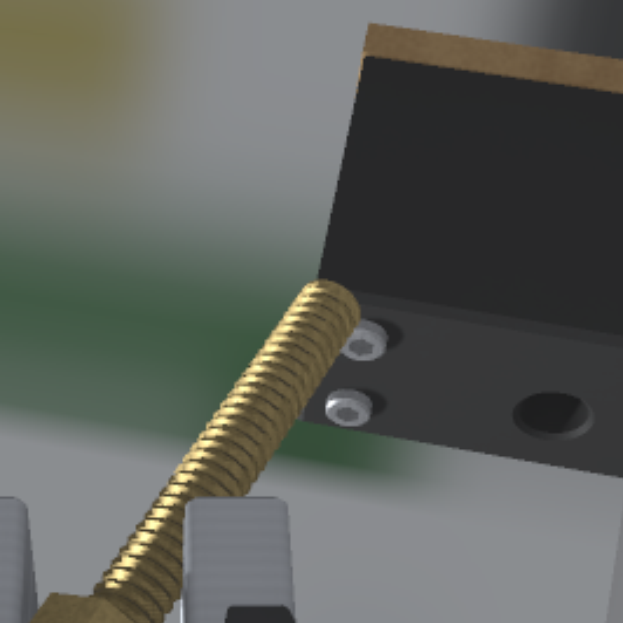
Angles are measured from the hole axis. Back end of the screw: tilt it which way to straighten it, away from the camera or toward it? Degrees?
Away from the camera, 5°

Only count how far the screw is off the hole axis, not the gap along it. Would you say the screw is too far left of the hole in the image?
Yes

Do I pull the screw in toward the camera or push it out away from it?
Push it out away from the camera, 26.3 mm.

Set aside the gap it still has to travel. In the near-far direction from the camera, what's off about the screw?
It's too near the camera.

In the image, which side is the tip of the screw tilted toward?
Right

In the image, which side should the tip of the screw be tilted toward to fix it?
Left
